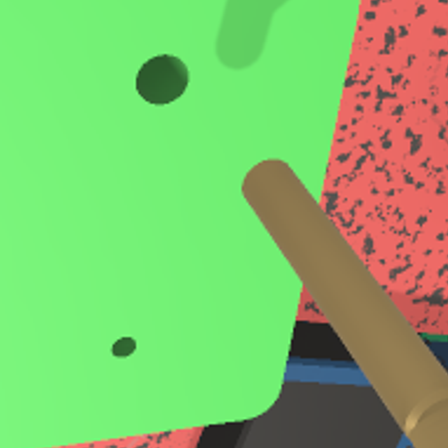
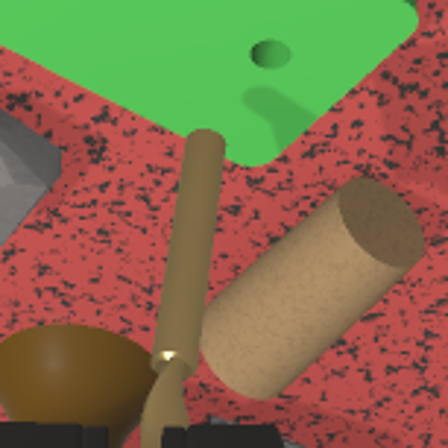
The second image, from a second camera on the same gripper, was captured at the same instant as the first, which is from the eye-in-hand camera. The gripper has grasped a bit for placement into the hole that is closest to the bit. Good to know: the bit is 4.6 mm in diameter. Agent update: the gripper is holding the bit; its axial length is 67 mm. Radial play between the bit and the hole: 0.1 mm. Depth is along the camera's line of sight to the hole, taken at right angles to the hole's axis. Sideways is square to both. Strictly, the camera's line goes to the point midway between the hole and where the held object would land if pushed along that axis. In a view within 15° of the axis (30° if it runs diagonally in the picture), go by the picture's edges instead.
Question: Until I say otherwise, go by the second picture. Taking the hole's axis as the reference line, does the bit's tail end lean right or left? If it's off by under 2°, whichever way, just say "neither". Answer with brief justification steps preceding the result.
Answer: Leading end at (206, 139)
30 mm back along its center line: (173, 366)
If it were straight, that would be at (195, 368)
The difference has a component of 21.5 px left
At about 10.2 px/mm, that's 21.5 / 10.2 = 2.1 mm
Its tail end leans asin(2.1 / 30) = 4° that way, so its leading end points right
=> left
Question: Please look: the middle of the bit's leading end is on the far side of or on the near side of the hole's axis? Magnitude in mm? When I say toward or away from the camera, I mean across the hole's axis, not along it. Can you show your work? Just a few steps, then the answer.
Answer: The second picture: leading end at (206, 139), hole at (270, 54)
The first picture: leading end at (265, 179), hole at (162, 79)
Let g be the gap along the axis, d the offset away from the second picture's camera, and s the offset to the right in the second picture
s ≈ -7.1 mm
In the second picture it looks 9.7 mm out along the axis: 0.7 g + 0.71 d + 0.02 s = 9.7
In the first picture it looks 2.4 mm across the axis (right is positive): 1.0 d + 0.08 s = 2.4
Solving: g = 11.0 mm, d = 3.0 mm
=> 3.0 mm to the far side
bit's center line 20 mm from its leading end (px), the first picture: (369, 323)
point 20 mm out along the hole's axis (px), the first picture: (236, 187)
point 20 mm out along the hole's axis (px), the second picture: (270, 185)
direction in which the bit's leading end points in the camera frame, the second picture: [0.14, -0.62, 0.77]
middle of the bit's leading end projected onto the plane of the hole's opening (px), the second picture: (209, 70)
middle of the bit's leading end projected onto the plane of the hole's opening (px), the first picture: (223, 123)
